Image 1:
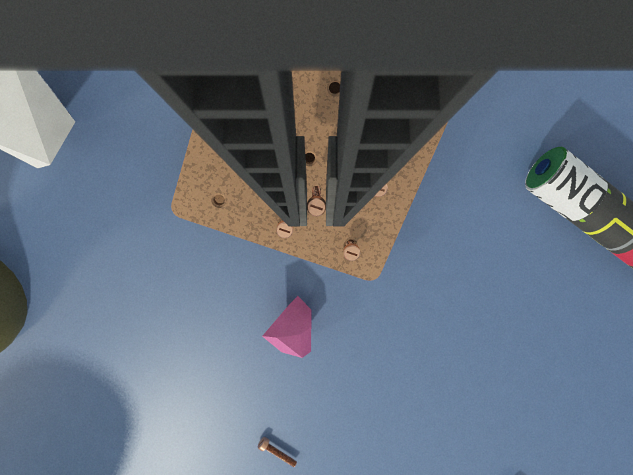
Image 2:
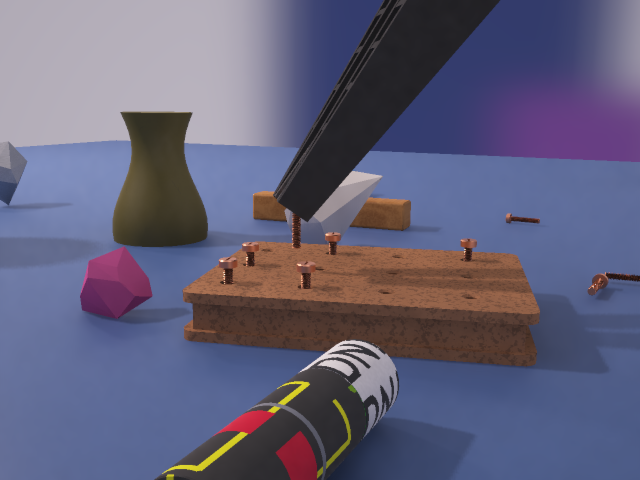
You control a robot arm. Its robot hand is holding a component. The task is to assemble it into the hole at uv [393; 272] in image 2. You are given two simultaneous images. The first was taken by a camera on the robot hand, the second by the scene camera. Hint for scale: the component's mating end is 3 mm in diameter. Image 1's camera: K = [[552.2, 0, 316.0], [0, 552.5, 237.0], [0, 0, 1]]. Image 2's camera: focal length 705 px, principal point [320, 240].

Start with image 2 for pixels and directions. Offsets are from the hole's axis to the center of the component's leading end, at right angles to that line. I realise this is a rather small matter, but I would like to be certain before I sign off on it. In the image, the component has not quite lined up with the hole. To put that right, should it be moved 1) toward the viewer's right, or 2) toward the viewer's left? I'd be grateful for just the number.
1
